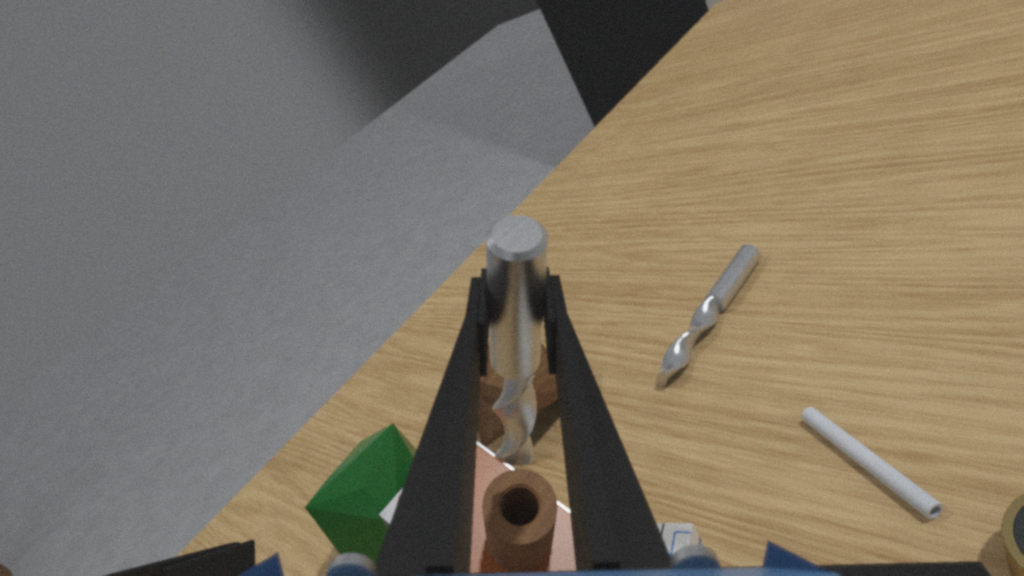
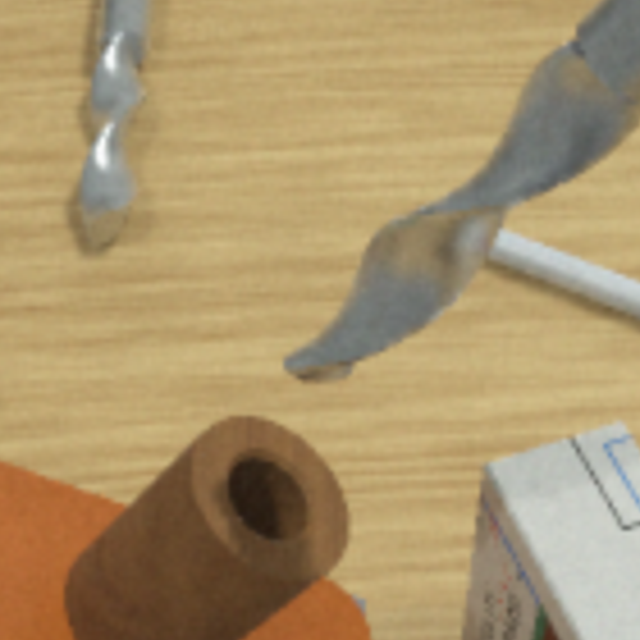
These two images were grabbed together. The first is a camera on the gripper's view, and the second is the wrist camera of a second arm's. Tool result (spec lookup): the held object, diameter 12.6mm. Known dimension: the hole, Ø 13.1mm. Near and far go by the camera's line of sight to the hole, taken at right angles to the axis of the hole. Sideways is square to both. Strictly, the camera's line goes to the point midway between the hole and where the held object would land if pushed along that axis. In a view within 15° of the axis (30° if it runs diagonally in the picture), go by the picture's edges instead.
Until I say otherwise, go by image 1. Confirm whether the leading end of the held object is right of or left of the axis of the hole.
left
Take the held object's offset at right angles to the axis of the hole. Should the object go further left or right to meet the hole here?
right
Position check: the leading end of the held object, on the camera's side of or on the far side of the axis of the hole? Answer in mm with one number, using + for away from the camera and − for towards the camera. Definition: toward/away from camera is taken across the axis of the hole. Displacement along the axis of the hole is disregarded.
8.5
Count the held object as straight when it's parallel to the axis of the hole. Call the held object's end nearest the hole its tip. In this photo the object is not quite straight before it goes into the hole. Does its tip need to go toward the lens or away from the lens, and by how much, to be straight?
Away from the lens, 2°
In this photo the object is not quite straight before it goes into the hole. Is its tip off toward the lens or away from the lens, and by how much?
Toward the lens, 2°
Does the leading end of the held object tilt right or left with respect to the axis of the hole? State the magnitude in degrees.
left, 1 degree
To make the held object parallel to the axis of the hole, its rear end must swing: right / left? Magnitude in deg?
left, 1 degree
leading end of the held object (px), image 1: (513, 457)
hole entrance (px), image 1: (519, 505)
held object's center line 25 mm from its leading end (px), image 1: (514, 420)
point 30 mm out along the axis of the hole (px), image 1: (519, 472)
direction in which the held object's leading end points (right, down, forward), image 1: [0.00, 0.62, 0.78]
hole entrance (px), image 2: (272, 496)
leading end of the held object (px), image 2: (319, 364)
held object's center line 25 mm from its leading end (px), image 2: (436, 246)
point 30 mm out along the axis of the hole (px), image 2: (404, 381)
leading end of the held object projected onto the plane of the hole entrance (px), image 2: (231, 446)
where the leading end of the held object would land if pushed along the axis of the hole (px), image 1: (514, 480)
